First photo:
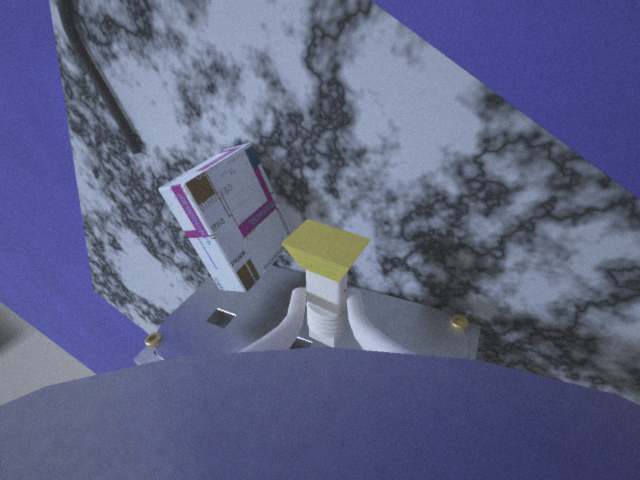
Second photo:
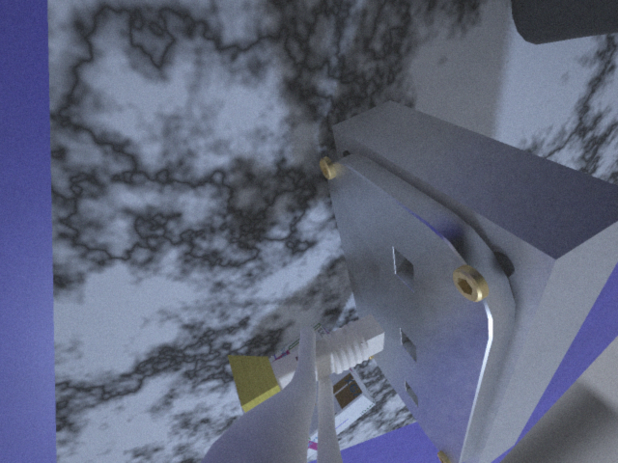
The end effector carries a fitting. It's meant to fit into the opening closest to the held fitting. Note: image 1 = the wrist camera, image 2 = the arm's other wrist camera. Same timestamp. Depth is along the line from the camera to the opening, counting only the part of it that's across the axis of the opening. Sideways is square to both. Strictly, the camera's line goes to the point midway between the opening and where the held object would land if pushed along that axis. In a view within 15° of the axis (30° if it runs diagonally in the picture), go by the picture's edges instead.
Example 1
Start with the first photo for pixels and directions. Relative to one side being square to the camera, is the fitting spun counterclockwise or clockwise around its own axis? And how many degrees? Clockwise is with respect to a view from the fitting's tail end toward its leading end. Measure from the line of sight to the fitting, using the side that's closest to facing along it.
clockwise, 29°
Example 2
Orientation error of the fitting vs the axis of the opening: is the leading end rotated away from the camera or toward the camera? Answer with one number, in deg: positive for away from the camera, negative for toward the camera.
2
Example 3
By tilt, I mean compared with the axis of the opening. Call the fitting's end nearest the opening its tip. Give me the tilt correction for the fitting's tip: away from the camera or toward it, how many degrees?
Toward the camera, 2°
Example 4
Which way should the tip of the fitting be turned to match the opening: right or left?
Right
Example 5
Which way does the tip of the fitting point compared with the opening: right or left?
Left
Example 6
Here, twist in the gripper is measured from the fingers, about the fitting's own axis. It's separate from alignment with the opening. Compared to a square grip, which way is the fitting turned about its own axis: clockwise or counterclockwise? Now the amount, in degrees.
clockwise, 29°
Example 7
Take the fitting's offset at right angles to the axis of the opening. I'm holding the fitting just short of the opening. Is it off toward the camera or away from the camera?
It's off toward the camera.
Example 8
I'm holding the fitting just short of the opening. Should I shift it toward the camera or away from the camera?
I should shift it away from the camera.
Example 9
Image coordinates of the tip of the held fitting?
(326, 335)
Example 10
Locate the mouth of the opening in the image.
(295, 345)
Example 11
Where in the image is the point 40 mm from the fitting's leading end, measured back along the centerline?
(326, 249)
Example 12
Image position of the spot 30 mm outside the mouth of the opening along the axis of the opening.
(282, 290)
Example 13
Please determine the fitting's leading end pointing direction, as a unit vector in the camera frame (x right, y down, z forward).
[0.01, 0.80, 0.60]
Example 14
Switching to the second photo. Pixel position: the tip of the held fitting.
(377, 331)
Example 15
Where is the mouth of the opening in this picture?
(408, 345)
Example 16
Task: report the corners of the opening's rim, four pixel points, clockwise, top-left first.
(400, 328), (415, 346), (416, 362), (401, 344)
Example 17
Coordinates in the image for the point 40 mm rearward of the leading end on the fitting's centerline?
(254, 391)
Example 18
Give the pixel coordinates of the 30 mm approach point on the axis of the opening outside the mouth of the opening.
(329, 394)
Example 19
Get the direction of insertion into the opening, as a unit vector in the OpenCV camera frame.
[0.87, -0.44, 0.19]
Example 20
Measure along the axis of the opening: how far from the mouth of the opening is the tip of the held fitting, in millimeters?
9 mm
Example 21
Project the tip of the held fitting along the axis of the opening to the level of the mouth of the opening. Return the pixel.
(400, 317)
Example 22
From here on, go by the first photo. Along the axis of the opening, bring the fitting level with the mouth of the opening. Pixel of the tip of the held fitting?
(328, 350)
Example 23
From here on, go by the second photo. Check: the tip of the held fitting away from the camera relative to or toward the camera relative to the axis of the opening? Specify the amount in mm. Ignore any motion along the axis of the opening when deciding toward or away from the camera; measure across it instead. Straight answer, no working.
toward, 10 mm
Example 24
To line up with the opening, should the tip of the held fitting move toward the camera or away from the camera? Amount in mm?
away, 10 mm
